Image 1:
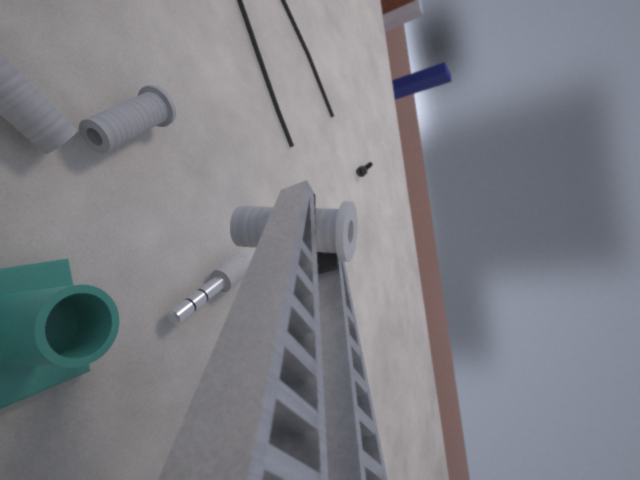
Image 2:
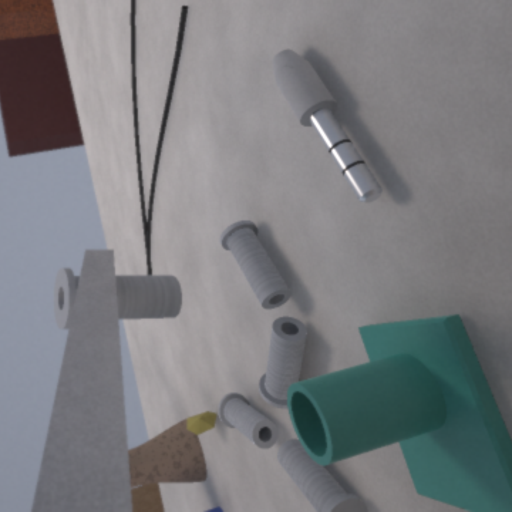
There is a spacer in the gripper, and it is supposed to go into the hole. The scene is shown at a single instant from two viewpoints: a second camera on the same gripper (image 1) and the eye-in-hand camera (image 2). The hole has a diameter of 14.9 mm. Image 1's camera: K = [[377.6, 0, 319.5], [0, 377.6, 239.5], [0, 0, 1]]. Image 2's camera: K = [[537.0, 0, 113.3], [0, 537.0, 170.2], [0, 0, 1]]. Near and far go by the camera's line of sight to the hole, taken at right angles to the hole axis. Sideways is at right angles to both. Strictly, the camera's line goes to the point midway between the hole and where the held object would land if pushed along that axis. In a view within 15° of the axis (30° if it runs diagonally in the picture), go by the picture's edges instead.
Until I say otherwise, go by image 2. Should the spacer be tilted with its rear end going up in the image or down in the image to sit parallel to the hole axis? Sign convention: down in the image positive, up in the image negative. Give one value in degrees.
9
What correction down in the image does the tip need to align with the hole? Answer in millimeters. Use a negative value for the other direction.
38.5
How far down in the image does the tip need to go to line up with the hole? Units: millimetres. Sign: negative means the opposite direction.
38.5
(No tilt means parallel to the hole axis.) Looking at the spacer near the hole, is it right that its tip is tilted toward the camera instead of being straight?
No
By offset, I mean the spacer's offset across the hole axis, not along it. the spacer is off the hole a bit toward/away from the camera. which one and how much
away, 14.3 mm
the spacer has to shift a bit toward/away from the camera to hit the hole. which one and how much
toward, 14.3 mm
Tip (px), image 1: (240, 226)
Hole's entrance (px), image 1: (80, 325)
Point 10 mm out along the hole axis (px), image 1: (106, 324)
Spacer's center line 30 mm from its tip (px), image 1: (340, 231)
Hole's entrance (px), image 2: (308, 423)
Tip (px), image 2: (172, 296)
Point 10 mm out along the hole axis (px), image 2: (271, 434)
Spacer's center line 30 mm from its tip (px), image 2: (71, 298)
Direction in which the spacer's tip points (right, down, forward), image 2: [0.94, 0.07, 0.34]
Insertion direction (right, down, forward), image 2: [0.96, -0.17, 0.21]
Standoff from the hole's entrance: 20.3 mm
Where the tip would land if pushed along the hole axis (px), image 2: (237, 281)
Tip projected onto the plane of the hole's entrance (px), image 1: (191, 235)
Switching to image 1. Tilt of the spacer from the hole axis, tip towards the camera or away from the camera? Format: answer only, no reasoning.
Towards
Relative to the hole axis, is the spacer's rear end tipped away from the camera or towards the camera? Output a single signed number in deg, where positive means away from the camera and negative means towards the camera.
11
